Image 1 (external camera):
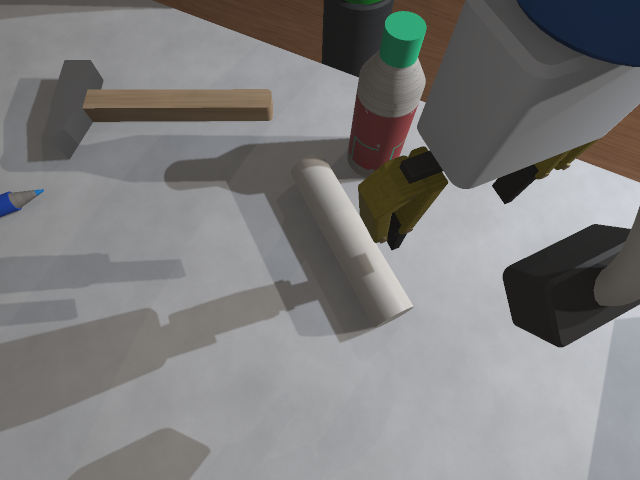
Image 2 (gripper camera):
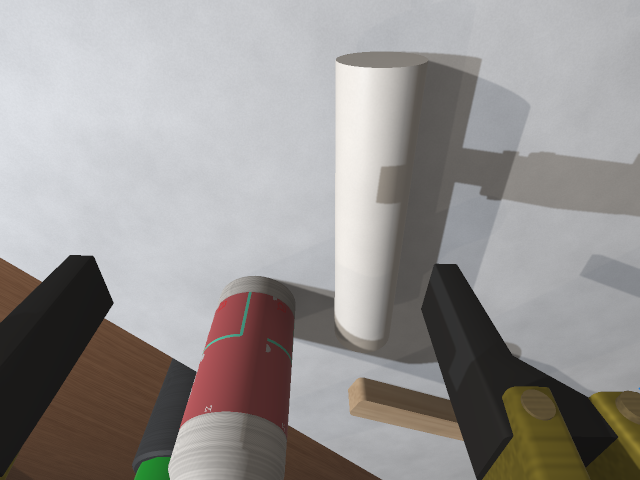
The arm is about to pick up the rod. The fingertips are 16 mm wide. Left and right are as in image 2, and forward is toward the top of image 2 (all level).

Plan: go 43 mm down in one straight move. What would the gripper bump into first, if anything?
Nothing
